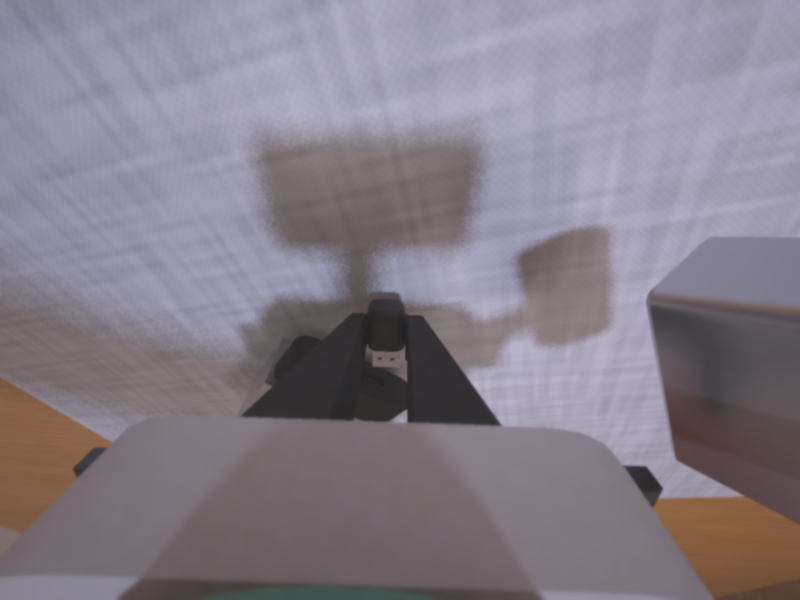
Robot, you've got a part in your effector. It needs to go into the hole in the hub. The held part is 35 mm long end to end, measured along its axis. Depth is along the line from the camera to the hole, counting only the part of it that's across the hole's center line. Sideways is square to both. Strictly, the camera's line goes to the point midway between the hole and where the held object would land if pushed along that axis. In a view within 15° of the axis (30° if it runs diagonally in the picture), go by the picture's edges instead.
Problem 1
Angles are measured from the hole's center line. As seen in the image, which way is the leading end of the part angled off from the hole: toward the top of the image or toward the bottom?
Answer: bottom
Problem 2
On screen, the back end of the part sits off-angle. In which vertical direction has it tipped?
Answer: Up
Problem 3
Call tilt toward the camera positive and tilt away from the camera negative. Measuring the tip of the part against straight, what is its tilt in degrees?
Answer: -19°
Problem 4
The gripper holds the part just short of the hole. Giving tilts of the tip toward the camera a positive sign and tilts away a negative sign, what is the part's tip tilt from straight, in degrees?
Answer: -19°
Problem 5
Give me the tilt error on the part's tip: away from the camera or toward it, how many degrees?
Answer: Away from the camera, 19°
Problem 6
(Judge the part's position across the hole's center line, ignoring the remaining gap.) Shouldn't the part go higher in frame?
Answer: No
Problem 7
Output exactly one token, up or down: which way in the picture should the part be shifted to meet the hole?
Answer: down
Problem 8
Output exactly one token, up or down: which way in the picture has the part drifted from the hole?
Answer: up
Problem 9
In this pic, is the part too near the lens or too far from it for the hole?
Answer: Too near
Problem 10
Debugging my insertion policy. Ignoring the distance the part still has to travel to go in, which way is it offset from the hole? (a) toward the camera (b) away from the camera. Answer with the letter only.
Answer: a
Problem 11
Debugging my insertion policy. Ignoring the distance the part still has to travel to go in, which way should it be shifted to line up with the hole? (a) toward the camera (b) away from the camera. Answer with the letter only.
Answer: b
